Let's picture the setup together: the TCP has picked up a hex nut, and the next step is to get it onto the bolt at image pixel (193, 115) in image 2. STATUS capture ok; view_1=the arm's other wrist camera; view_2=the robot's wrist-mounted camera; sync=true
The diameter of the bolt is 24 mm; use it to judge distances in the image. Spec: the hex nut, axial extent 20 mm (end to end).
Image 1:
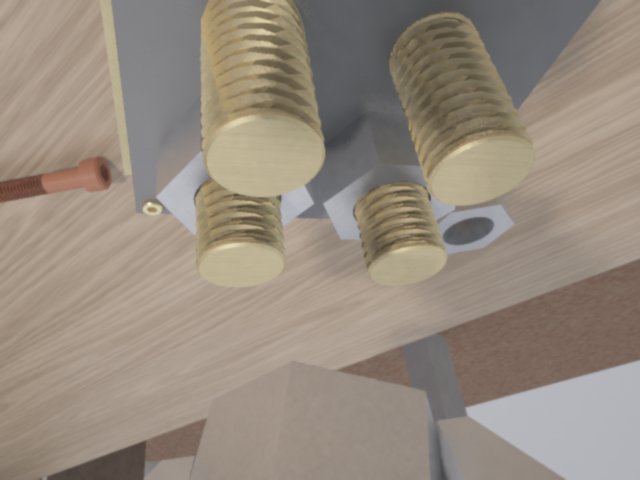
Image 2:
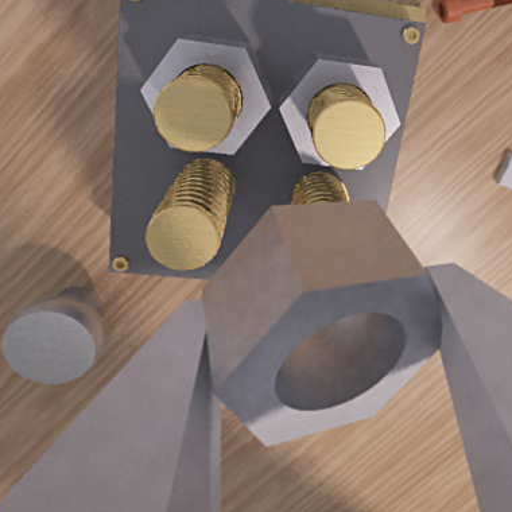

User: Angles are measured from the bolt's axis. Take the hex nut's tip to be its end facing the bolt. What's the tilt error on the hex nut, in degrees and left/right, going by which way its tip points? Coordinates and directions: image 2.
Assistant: 17.5° left
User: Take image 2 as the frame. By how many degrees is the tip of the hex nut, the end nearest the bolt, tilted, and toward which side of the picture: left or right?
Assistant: 17.5° to the left
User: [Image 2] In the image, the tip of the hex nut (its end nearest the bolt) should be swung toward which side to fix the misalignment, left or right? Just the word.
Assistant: right
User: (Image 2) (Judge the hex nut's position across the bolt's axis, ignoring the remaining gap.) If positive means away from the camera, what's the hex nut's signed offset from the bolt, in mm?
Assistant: +14.8 mm
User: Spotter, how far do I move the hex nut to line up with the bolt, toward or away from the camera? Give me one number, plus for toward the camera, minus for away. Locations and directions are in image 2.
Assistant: +14.8 mm
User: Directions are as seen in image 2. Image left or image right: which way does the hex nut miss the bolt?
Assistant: Image right
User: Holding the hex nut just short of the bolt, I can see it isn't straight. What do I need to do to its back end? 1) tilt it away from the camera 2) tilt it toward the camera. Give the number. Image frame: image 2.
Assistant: 2
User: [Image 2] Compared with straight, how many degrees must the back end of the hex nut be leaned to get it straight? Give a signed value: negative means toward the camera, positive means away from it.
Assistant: -8.1°
